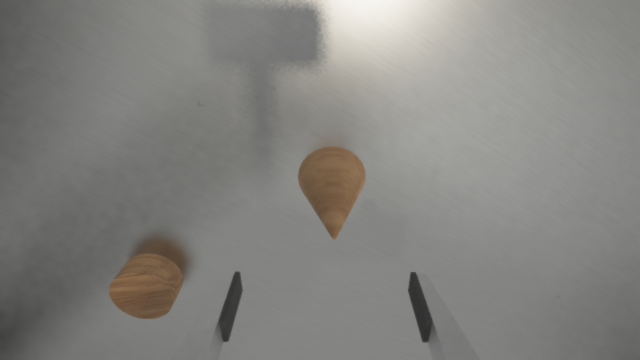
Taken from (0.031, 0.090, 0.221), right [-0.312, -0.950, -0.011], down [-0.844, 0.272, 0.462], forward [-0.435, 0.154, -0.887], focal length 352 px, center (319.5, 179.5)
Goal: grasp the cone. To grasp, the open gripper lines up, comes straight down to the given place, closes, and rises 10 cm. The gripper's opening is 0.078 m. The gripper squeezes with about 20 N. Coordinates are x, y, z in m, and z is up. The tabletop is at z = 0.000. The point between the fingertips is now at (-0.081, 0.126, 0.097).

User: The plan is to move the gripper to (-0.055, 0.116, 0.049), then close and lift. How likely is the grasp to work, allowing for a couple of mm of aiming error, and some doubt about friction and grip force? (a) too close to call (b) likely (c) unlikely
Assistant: c

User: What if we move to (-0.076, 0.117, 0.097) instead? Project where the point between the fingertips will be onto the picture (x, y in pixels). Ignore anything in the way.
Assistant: (339, 268)

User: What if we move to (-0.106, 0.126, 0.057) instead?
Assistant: (338, 263)
